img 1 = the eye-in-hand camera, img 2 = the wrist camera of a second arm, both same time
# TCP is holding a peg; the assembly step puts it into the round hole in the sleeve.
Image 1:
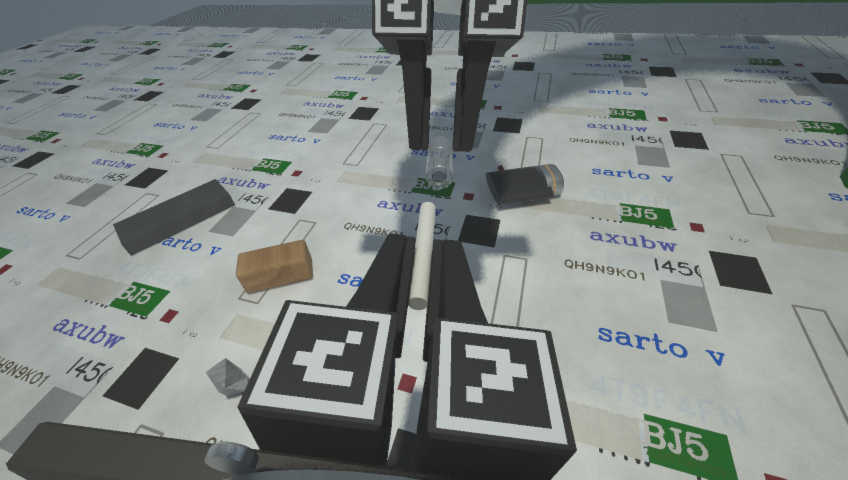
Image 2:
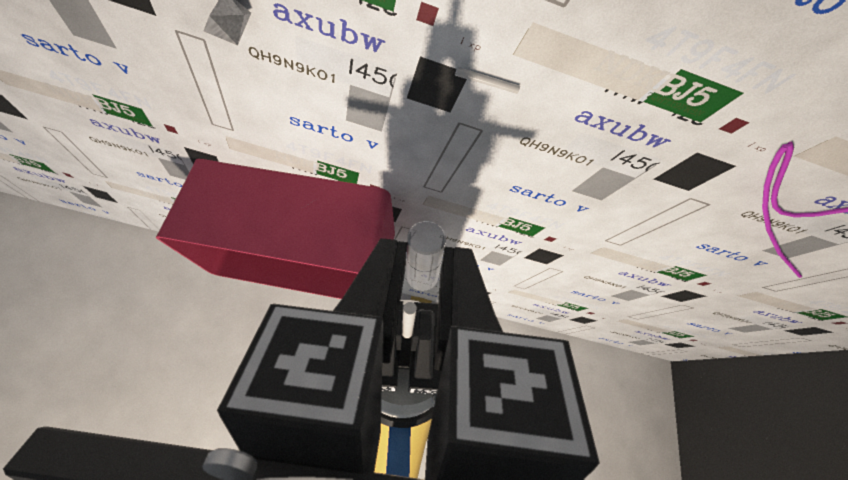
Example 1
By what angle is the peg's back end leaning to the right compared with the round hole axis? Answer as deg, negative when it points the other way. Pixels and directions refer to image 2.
-1
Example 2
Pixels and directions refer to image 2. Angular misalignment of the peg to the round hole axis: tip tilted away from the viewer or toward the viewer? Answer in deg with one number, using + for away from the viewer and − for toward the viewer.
-1
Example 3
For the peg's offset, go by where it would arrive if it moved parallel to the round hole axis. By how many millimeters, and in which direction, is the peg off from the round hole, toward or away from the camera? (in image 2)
3 mm toward the camera
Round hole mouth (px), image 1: (439, 178)
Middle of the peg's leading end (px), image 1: (428, 208)
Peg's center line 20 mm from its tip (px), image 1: (422, 255)
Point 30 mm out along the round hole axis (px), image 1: (437, 233)
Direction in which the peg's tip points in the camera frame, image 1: [0.10, -0.65, 0.76]
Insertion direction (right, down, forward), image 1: [0.08, -0.63, 0.77]
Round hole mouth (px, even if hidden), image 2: (422, 276)
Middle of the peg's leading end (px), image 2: (410, 308)
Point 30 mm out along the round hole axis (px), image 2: (418, 308)
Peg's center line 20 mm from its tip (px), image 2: (408, 323)
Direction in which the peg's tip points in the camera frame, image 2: [0.04, -0.47, -0.88]
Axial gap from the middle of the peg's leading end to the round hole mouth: 0.022 m
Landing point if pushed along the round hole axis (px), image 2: (411, 283)
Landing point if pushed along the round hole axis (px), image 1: (430, 170)
